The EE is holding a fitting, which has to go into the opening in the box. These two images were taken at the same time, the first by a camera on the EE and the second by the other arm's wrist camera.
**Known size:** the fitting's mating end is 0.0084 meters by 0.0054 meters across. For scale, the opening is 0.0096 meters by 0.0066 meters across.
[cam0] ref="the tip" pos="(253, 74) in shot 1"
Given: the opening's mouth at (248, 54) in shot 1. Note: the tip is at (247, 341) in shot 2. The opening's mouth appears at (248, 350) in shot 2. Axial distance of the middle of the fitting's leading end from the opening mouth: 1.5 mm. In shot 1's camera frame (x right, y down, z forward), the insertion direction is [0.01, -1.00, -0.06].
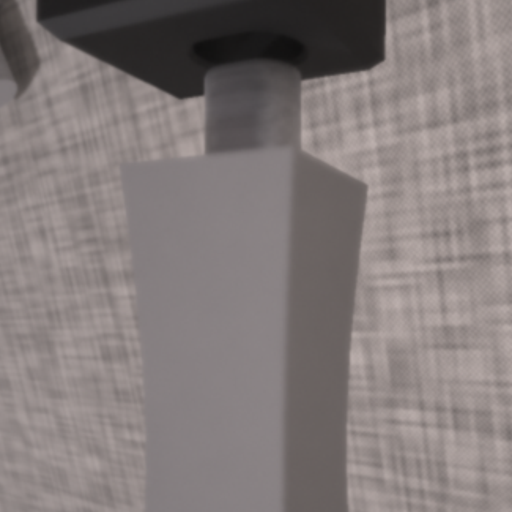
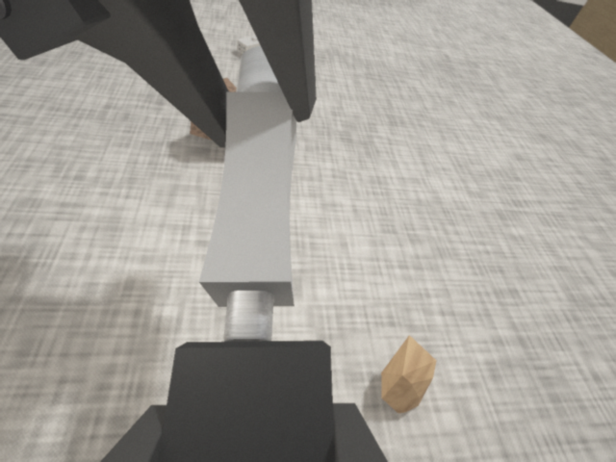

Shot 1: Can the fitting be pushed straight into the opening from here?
Yes. It's lined up and straight, so guide it straight in.
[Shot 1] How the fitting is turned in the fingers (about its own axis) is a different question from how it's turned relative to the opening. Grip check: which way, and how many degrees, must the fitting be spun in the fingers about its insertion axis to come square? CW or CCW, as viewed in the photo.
CW 23°
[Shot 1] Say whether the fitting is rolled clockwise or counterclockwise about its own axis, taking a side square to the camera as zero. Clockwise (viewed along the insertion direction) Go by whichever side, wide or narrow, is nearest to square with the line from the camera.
counterclockwise
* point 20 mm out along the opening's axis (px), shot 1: (249, 294)
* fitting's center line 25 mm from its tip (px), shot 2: (256, 217)
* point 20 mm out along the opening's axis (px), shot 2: (255, 245)
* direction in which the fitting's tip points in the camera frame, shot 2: [0.00, 0.88, -0.47]
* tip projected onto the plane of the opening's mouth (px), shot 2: (247, 350)
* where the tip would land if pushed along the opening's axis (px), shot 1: (253, 55)
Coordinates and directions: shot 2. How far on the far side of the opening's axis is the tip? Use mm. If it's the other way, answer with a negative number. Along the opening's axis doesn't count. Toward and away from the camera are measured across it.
0.3
